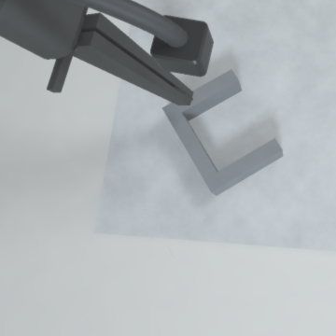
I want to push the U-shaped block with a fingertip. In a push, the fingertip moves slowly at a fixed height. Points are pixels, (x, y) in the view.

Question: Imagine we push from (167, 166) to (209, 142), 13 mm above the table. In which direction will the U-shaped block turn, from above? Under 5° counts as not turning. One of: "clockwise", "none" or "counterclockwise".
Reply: none
